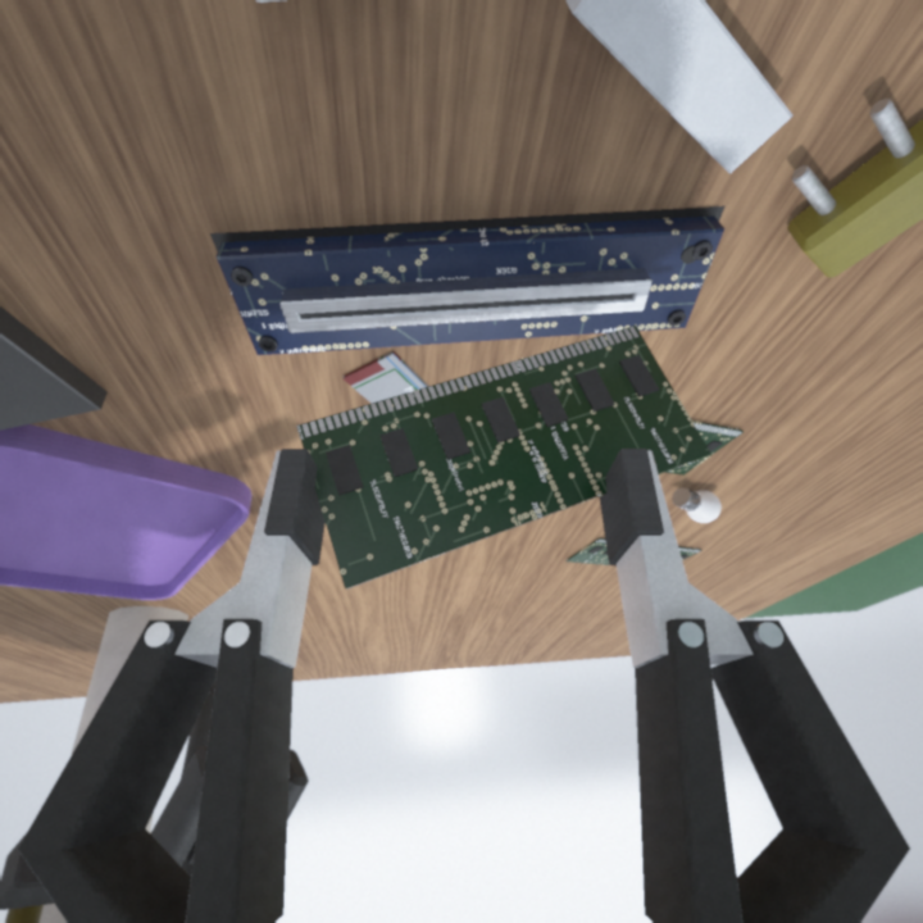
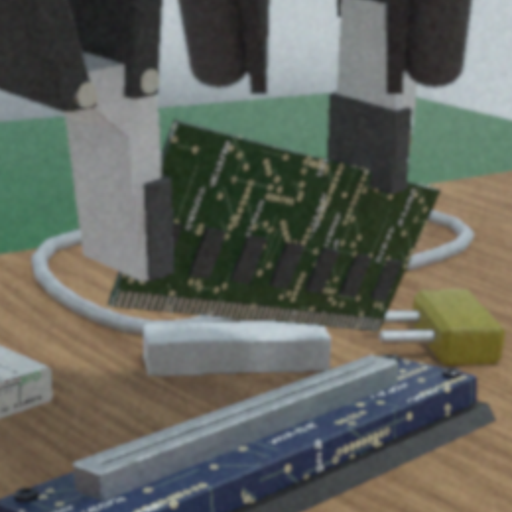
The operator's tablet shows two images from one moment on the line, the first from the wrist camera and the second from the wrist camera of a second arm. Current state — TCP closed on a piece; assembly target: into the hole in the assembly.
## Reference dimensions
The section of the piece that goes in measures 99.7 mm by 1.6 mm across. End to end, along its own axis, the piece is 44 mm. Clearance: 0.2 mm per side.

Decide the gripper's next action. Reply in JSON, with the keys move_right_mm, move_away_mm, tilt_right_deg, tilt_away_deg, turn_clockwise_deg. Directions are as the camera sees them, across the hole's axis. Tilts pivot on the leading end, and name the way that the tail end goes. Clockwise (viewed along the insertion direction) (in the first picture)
{"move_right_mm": 0.7, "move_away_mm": -4.3, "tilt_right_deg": -14, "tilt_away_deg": -20, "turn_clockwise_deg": -1}
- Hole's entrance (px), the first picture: (469, 307)
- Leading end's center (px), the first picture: (477, 372)
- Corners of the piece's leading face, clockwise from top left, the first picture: (306, 422), (627, 327), (625, 330), (307, 424)
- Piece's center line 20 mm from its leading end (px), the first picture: (505, 435)
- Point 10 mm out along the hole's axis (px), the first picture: (473, 328)
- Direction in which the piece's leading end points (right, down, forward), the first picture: [-0.36, -0.88, 0.32]
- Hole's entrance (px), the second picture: (252, 406)
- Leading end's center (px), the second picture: (259, 320)
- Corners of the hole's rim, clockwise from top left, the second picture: (105, 458), (367, 362), (372, 363), (111, 460)
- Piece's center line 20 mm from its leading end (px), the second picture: (289, 247)
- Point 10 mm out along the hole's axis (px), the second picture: (250, 370)
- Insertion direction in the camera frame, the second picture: [0.02, 0.94, 0.35]
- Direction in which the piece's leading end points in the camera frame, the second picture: [-0.39, 0.87, 0.31]
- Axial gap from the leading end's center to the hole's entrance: 24 mm
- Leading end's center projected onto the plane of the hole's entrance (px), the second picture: (264, 409)
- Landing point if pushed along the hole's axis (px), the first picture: (469, 319)
